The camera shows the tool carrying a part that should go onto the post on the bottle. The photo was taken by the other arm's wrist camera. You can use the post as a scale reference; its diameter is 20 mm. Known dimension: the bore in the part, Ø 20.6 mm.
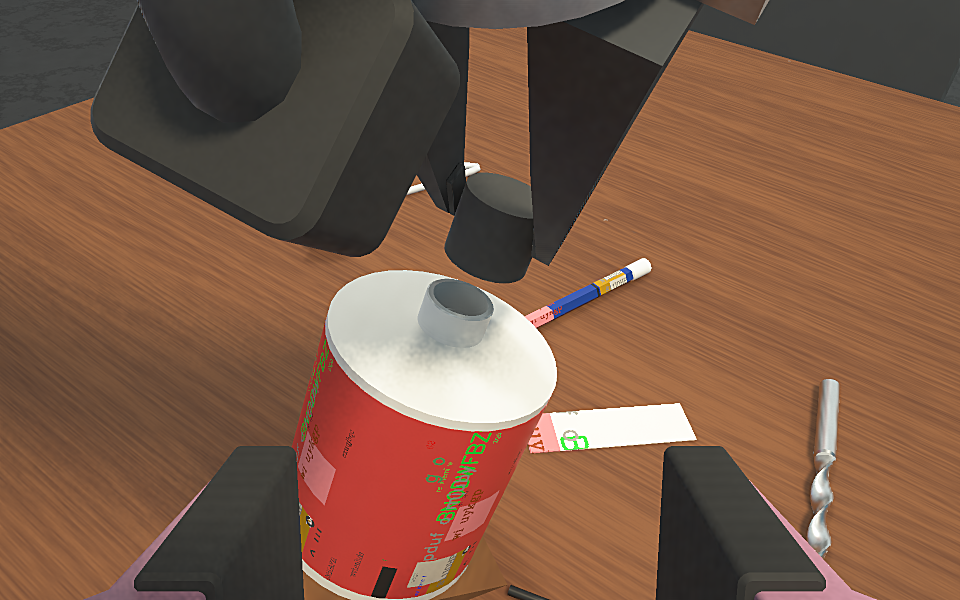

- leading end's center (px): (485, 259)
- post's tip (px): (461, 298)
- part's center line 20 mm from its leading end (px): (508, 198)
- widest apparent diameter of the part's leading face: 86 px
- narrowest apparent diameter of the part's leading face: 40 px
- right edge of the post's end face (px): (492, 310)
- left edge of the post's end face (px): (429, 286)
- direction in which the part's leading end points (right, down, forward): [-0.31, 0.80, 0.51]

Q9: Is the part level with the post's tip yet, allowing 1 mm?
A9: no
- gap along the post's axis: 10 mm
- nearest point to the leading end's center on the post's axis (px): (471, 269)
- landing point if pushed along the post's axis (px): (474, 287)
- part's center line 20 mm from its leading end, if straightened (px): (508, 198)

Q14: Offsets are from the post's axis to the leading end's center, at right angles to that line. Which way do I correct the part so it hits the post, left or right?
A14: left

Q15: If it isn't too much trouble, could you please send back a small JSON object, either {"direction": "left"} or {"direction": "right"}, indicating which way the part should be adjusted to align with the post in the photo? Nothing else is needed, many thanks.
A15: {"direction": "left"}

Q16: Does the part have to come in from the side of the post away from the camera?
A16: Yes

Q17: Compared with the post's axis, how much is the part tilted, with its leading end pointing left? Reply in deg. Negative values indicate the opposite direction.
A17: 0
